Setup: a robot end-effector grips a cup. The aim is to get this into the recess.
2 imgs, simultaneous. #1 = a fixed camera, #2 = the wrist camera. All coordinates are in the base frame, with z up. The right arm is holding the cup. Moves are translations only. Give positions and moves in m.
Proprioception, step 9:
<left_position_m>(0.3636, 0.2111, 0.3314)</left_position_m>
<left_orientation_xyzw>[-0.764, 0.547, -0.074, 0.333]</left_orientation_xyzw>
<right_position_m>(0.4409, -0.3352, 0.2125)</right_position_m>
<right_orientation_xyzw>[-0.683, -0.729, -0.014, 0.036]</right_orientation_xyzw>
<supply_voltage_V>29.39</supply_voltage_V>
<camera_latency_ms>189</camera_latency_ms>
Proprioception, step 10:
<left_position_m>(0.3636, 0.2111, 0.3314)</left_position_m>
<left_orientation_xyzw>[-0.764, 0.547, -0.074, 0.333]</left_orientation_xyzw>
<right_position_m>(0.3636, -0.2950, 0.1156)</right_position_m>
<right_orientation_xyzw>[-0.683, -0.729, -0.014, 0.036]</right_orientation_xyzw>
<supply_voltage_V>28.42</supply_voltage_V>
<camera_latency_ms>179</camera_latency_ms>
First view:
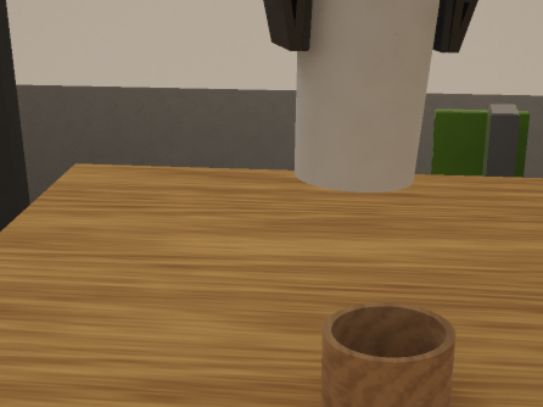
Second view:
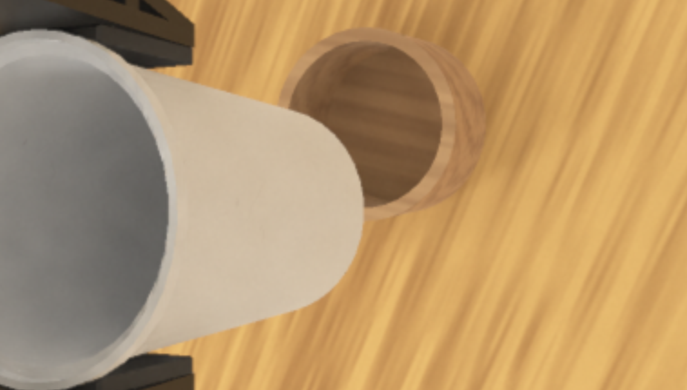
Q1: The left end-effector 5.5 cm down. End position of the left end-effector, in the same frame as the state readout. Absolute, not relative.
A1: (0.3636, 0.2111, 0.2764)
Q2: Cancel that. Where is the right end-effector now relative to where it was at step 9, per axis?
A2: (-0.0773, 0.0402, -0.0969)
